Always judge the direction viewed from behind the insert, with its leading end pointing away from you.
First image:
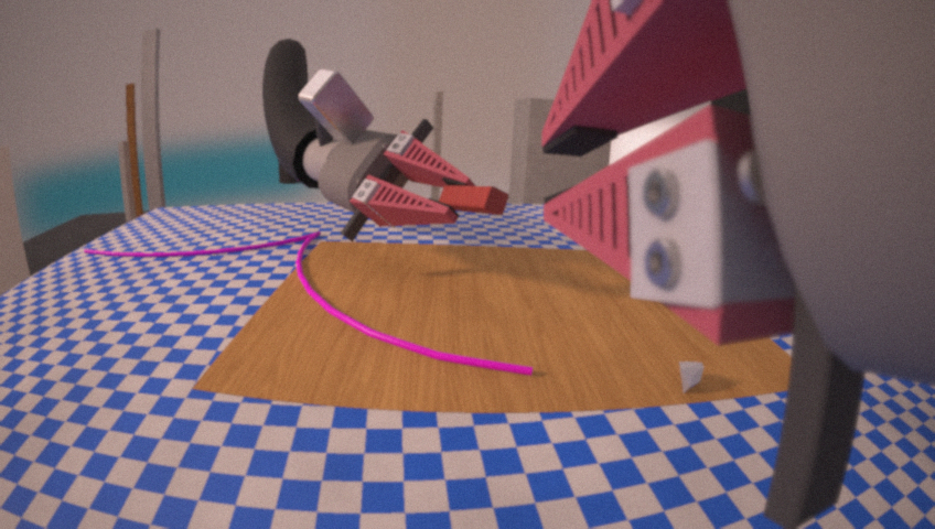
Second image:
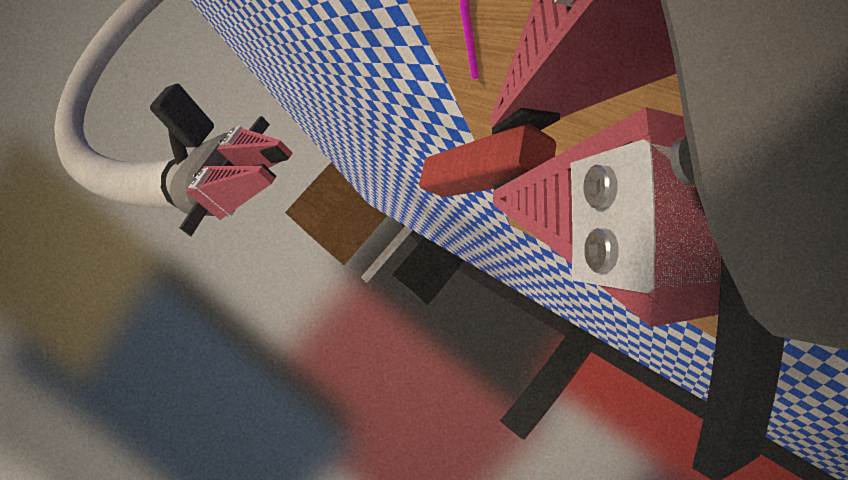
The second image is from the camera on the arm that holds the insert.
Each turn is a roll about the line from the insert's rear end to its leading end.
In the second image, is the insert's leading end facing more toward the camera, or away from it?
Away

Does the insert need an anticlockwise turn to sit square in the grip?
Yes
